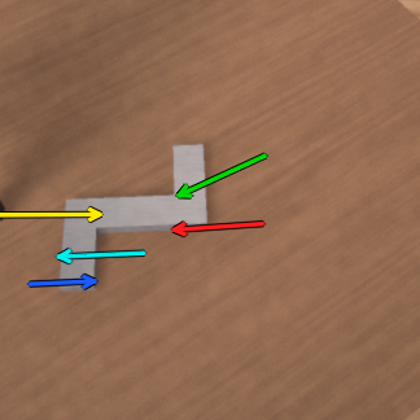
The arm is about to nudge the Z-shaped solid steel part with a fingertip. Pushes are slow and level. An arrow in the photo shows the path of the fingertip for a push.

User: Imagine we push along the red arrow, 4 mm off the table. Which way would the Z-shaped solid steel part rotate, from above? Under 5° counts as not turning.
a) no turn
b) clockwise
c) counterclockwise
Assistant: b
